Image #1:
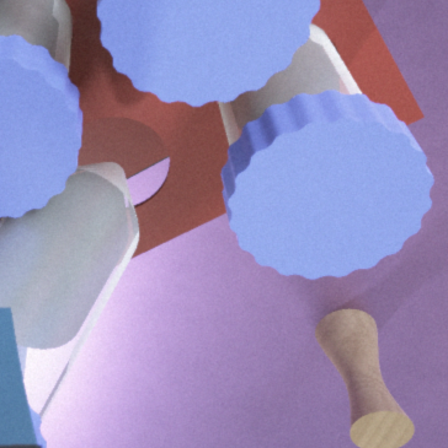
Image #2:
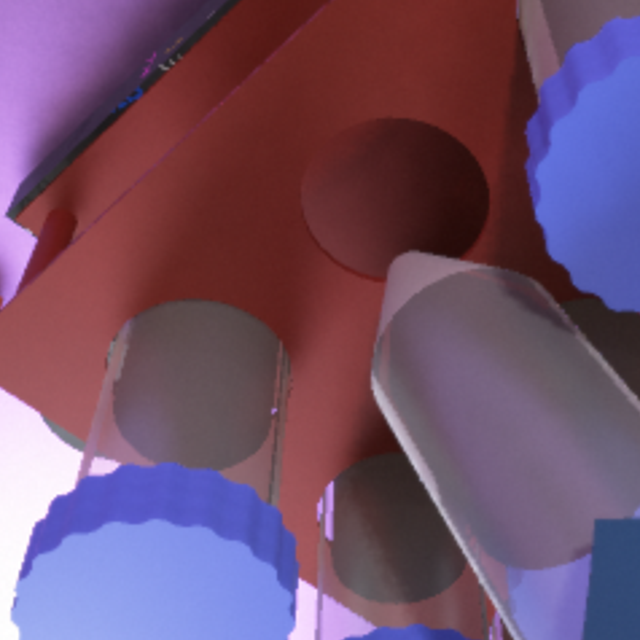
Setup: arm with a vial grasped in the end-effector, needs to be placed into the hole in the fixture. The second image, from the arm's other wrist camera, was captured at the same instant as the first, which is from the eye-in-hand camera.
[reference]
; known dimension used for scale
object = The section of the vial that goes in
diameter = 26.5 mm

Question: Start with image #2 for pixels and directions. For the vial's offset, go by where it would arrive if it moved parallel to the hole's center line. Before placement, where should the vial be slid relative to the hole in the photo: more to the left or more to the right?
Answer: It should be slid more to the left.
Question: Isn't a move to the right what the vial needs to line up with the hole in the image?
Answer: No
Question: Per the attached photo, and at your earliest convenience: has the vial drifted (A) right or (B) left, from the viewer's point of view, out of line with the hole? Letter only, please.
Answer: A
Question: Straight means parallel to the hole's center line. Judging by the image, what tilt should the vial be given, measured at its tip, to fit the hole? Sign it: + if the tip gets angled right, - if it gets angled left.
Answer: 18°
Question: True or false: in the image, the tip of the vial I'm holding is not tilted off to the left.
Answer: False
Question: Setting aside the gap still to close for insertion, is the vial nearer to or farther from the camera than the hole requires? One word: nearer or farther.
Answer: farther
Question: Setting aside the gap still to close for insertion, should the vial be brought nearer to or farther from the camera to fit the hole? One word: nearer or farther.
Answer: nearer
